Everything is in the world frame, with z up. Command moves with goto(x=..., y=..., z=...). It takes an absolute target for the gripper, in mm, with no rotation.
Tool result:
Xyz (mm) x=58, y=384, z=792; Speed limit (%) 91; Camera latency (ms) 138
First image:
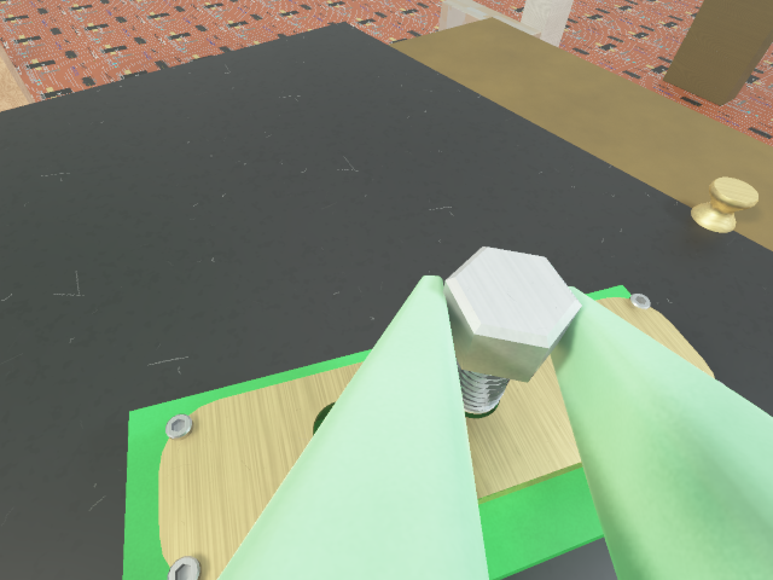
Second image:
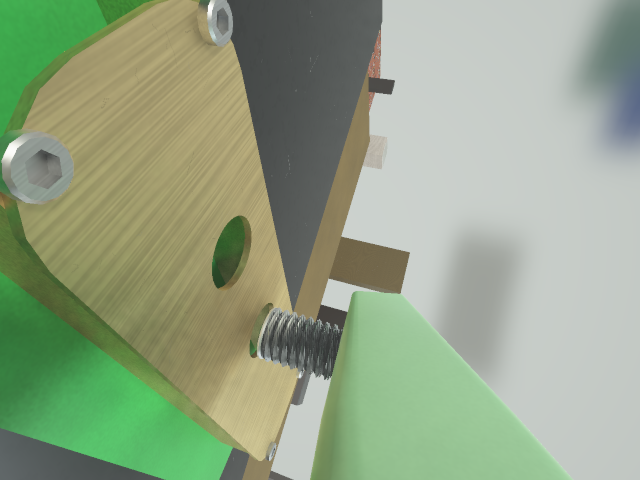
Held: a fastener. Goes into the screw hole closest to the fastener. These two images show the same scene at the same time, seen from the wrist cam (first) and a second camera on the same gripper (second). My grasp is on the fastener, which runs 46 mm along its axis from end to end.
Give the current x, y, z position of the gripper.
x=58, y=384, z=792
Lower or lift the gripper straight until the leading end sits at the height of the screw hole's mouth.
goto(x=58, y=384, z=790)
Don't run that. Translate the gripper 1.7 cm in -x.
goto(x=41, y=384, z=792)
